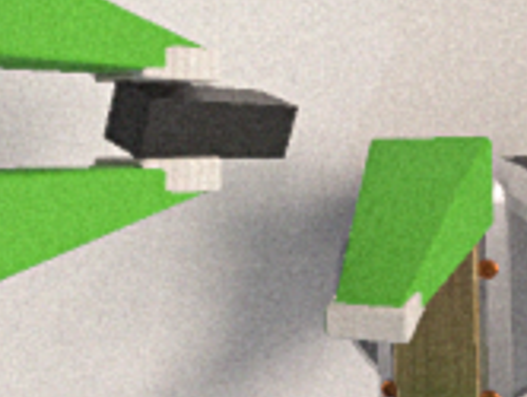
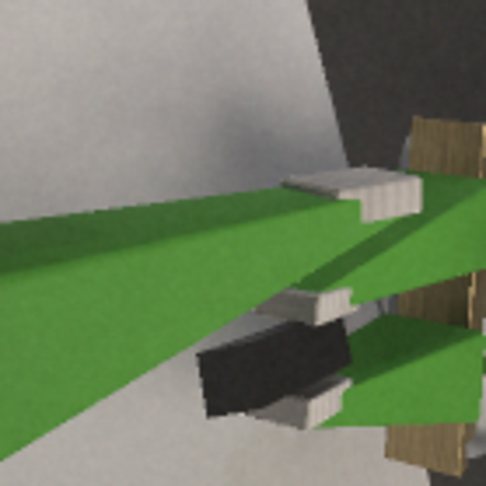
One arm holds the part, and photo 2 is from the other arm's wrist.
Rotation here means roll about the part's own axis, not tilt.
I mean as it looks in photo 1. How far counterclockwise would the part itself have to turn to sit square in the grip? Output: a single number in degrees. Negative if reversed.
20
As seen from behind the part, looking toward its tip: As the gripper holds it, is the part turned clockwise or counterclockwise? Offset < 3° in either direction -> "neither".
clockwise
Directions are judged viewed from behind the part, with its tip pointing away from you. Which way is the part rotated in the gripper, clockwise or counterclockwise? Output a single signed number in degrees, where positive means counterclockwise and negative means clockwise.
-20
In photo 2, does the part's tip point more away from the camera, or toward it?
toward
